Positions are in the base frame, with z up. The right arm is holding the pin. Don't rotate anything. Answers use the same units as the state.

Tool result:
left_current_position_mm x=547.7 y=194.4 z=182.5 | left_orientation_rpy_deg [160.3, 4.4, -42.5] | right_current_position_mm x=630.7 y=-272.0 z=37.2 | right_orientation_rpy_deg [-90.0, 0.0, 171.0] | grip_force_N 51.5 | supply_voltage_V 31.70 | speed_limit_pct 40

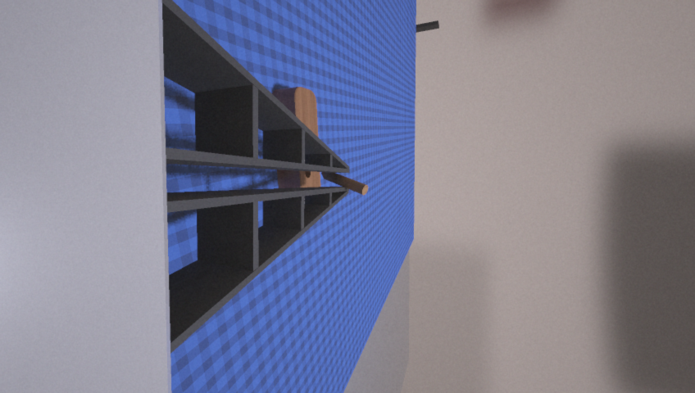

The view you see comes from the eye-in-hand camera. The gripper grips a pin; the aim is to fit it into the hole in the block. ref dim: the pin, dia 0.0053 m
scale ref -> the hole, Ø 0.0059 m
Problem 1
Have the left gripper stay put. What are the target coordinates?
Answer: x=547.7 y=194.4 z=182.5
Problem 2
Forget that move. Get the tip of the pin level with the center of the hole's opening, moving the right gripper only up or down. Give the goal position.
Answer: x=630.7 y=-272.0 z=26.5
